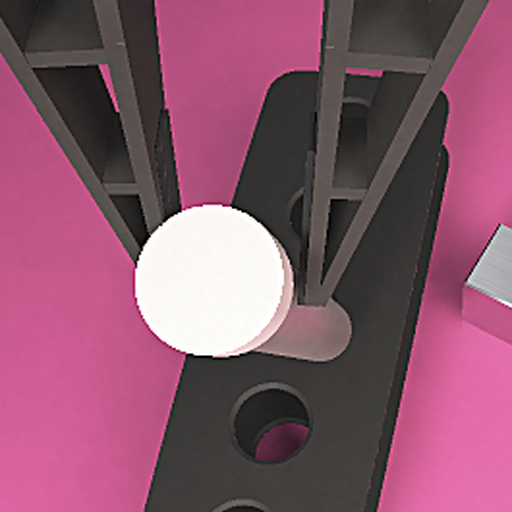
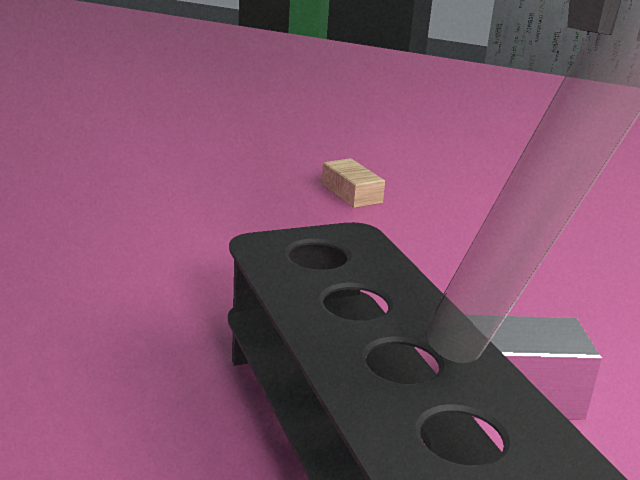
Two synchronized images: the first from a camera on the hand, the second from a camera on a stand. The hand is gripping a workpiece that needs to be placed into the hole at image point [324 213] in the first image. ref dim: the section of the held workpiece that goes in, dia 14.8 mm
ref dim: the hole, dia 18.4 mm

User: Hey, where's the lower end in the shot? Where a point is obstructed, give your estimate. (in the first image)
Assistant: (320, 330)
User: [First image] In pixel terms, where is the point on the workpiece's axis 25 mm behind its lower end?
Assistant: (305, 323)
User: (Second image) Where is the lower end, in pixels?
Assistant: (452, 340)
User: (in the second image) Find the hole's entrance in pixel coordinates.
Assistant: (356, 300)
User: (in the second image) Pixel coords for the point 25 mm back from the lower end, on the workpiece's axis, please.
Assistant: (494, 271)
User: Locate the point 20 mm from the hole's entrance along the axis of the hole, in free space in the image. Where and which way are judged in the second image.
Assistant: (362, 236)
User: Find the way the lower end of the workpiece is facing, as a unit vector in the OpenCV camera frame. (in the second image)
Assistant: [-0.26, 0.69, 0.68]
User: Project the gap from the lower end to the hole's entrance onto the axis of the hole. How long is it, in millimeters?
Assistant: 9.0 mm
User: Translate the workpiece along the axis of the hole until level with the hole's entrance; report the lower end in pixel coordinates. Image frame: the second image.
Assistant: (447, 371)
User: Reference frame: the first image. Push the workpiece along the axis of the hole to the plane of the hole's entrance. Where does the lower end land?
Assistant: (325, 345)
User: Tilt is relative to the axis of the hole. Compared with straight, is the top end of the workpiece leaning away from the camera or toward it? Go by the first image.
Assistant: Toward
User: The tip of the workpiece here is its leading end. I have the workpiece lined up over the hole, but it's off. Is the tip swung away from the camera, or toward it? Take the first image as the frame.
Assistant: Away from the camera.
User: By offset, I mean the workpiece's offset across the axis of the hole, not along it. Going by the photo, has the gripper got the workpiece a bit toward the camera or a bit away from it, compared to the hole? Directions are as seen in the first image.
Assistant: A bit toward the camera, 37.2 mm.
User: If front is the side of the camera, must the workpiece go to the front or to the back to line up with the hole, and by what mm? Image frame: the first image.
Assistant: To the back, 37.2 mm.
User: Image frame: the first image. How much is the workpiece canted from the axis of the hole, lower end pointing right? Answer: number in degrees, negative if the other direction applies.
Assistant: 4.8
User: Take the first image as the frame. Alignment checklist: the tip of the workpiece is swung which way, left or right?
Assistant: right
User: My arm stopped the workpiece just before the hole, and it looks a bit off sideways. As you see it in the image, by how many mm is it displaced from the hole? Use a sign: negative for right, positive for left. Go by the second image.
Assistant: -26.0 mm
